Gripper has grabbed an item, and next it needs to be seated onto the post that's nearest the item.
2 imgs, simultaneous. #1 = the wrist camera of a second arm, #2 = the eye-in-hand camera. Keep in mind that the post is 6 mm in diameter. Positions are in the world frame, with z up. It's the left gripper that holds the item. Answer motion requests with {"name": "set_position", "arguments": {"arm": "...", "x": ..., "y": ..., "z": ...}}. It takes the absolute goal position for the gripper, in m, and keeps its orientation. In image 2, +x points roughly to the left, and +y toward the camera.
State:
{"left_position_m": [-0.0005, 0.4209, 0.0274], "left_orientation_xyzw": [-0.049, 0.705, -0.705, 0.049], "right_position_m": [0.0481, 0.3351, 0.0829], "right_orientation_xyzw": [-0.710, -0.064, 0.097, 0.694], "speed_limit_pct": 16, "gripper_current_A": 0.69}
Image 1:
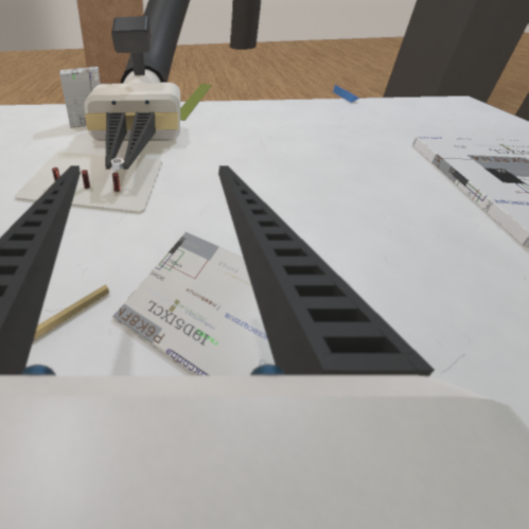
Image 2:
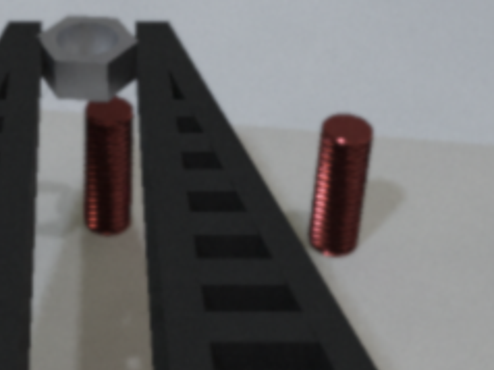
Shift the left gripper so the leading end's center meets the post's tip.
{"name": "set_position", "arguments": {"arm": "left", "x": -0.0026, "y": 0.4184, "z": 0.0219}}
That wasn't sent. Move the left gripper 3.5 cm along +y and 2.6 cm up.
{"name": "set_position", "arguments": {"arm": "left", "x": -0.0005, "y": 0.4559, "z": 0.0534}}
